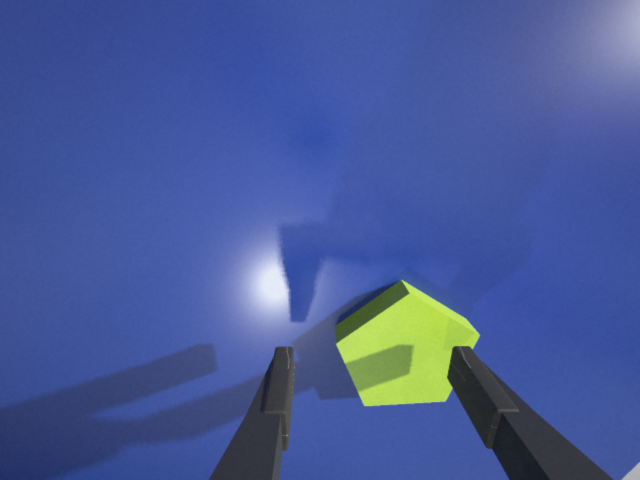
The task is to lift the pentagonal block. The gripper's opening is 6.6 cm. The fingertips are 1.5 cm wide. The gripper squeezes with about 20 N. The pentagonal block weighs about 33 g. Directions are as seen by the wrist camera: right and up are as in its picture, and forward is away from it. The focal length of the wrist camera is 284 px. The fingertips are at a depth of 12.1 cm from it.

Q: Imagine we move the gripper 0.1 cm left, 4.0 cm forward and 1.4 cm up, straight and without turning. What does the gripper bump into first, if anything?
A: The pentagonal block
